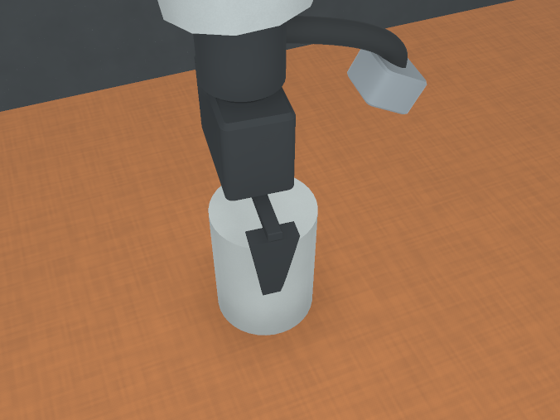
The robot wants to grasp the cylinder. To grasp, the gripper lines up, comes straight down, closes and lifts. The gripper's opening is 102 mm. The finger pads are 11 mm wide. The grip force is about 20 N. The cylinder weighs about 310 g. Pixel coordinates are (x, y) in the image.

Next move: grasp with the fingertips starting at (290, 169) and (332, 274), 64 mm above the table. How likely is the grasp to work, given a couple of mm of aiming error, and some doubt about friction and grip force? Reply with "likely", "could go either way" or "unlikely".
unlikely
